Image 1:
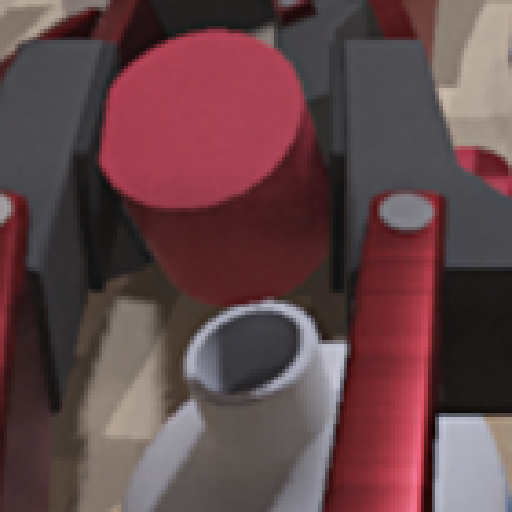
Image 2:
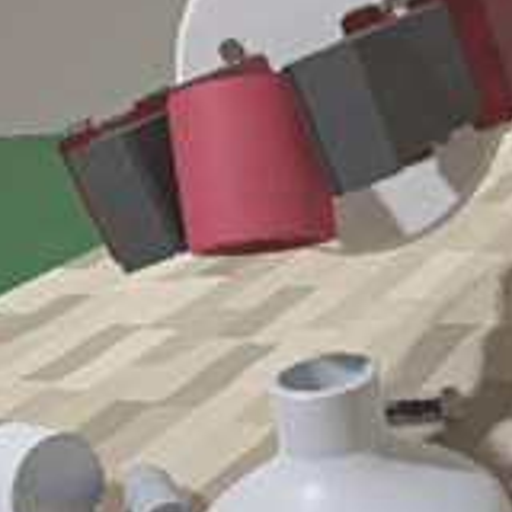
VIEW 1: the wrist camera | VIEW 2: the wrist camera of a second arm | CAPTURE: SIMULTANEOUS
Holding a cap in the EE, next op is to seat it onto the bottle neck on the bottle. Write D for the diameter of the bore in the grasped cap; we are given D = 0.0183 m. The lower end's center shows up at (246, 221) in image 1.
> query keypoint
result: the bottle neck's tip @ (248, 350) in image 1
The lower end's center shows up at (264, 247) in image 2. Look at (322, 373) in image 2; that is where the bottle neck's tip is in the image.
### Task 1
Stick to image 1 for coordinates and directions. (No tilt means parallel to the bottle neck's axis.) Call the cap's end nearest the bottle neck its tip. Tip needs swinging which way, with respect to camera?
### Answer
Toward the camera.

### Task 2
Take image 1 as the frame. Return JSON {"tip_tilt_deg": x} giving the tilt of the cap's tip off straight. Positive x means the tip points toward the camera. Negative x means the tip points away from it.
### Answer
{"tip_tilt_deg": -21}

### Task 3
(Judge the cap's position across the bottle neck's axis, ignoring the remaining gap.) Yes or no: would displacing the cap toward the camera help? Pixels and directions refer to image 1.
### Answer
No

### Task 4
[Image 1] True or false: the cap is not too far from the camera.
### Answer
True
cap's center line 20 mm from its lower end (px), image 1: (202, 125)
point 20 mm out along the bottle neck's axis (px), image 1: (202, 226)
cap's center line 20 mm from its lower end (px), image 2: (245, 108)
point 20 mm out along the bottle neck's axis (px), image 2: (299, 246)
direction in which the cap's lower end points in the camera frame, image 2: [0.13, 0.99, 0.09]
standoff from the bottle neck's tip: 20.2 mm
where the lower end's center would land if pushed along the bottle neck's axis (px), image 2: (289, 373)
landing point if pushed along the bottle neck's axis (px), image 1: (290, 346)

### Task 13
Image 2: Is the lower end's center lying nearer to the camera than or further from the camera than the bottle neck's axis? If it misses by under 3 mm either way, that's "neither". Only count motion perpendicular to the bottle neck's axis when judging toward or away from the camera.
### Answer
neither

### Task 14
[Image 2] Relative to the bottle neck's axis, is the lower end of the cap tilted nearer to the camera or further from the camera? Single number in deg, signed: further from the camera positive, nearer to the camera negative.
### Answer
-21
